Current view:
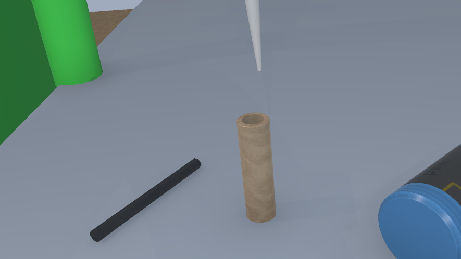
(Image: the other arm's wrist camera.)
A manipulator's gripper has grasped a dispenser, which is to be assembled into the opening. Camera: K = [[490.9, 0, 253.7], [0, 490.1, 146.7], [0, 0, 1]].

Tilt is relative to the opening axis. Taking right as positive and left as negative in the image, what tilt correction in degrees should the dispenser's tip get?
-2°
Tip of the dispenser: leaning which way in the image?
Right
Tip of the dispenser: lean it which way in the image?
Left
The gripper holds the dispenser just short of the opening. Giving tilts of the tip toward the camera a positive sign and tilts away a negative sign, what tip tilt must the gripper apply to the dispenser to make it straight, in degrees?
-11°
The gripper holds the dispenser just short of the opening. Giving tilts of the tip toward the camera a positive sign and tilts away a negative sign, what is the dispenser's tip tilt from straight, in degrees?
+11°
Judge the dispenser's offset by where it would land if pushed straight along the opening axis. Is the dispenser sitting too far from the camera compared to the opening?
No
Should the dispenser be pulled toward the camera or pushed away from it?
pushed
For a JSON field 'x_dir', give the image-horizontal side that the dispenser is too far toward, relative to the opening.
right
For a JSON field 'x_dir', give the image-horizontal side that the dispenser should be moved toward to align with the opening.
left
